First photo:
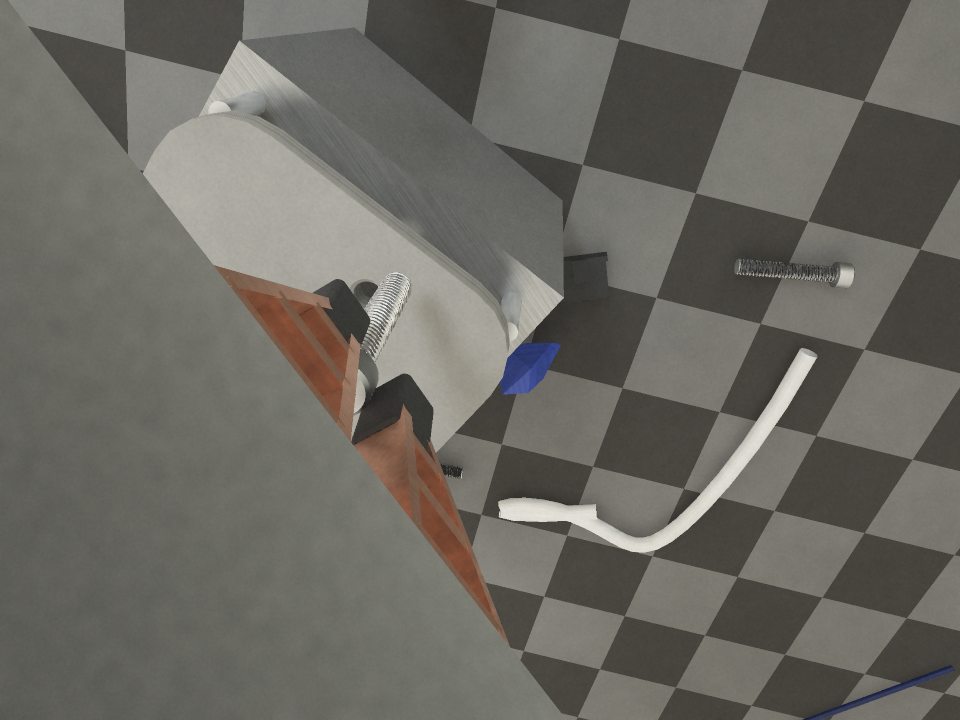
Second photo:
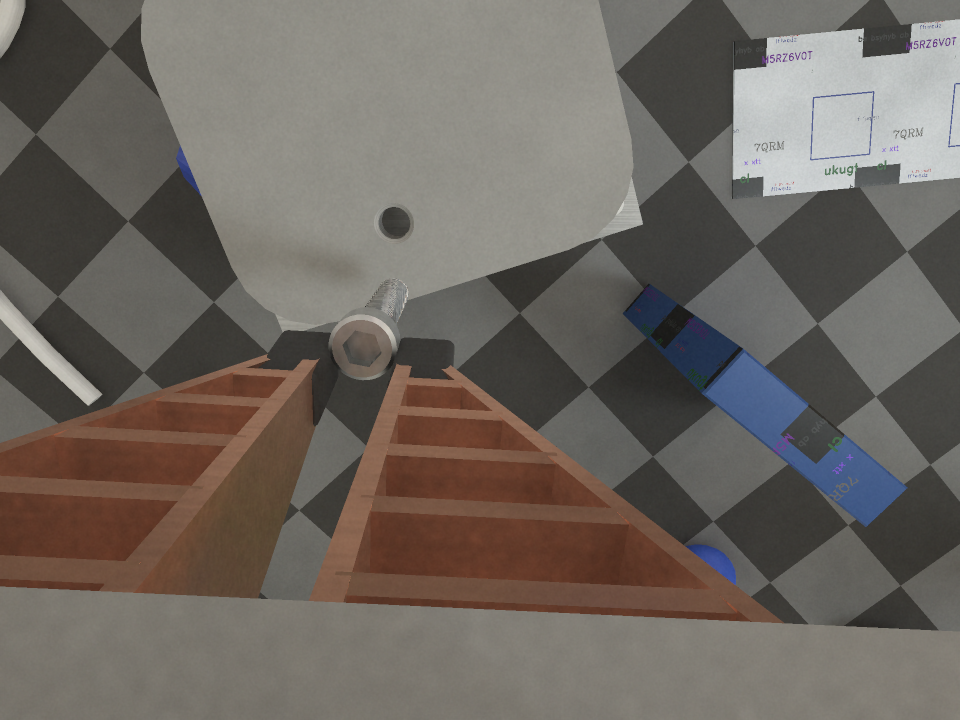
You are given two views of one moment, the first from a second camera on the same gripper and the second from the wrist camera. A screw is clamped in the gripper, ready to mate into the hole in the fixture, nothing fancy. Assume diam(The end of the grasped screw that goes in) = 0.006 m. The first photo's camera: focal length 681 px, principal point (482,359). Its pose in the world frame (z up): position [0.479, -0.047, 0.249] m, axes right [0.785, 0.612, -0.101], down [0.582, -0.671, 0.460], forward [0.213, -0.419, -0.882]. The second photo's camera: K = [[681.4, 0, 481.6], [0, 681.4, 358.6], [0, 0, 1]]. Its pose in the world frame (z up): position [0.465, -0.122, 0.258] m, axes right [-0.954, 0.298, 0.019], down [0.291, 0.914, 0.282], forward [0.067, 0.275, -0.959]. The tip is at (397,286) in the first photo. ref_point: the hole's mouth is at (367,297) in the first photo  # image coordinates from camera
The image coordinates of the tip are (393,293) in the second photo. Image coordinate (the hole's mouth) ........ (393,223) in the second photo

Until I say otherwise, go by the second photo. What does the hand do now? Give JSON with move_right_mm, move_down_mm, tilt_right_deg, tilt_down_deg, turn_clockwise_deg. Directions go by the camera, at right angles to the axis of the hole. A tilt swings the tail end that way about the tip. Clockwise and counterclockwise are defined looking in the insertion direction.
{"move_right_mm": -0.7, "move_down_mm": -12.0, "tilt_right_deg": 0, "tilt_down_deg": 0, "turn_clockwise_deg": 0}

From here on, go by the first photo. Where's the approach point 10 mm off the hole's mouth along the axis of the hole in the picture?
(354,316)

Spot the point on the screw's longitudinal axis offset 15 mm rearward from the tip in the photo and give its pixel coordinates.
(379,318)

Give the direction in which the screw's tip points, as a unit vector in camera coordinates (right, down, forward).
[0.10, -0.46, 0.88]

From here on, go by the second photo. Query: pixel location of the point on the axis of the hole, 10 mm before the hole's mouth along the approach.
(388,228)

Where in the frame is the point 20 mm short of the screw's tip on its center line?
(380,316)

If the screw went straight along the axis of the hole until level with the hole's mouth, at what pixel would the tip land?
(399,282)

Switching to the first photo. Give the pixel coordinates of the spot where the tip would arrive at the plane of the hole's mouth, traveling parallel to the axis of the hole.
(409,265)
